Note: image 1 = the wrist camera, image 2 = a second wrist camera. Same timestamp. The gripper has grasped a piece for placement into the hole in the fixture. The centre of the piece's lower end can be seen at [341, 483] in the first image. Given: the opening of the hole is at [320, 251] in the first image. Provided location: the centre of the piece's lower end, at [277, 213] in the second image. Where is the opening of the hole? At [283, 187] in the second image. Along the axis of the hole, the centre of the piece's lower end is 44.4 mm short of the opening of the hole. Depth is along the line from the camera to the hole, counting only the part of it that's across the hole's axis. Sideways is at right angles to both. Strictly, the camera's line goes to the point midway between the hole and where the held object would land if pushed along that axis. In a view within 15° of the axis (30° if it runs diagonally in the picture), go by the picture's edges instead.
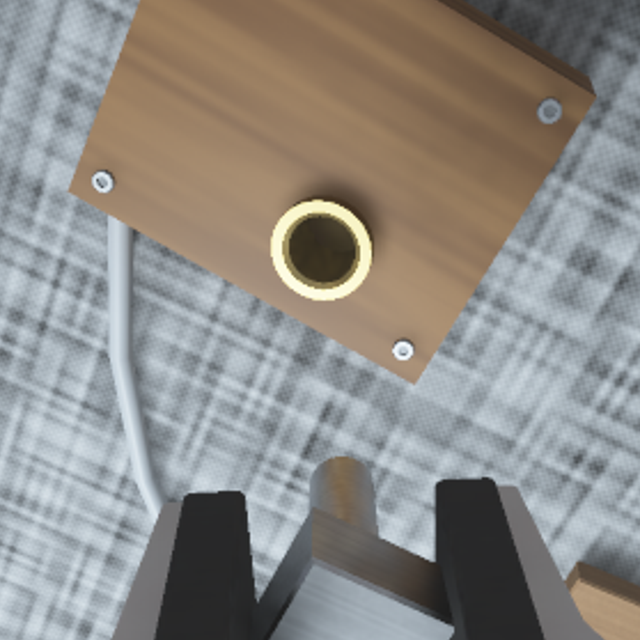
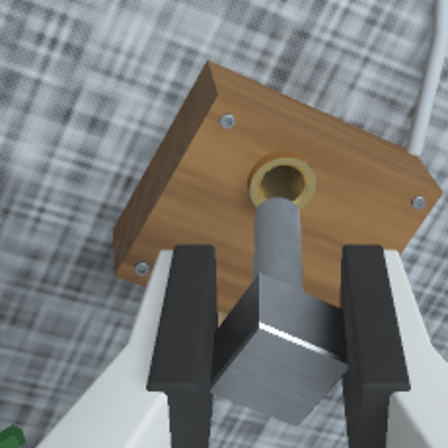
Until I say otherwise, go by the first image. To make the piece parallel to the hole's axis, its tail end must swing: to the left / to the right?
left
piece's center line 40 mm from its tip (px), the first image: [347, 636]
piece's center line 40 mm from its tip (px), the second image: [278, 360]
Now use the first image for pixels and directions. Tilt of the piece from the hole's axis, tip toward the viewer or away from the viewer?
away
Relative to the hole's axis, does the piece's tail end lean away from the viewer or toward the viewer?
toward
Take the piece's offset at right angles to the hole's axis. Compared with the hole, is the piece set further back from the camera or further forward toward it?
Further back
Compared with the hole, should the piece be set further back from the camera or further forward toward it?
Further forward
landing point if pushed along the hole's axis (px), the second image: [243, 118]
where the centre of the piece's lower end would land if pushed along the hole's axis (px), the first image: [381, 364]
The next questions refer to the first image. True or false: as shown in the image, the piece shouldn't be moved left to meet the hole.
False
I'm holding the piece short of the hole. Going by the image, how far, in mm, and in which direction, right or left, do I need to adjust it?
18.5 mm, left
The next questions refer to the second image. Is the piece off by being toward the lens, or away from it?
Toward the lens, 23.6 mm.
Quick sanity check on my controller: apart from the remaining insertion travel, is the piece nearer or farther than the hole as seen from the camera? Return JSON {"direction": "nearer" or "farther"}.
{"direction": "nearer"}
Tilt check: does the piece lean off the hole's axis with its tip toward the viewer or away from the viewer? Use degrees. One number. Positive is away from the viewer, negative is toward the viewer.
-1
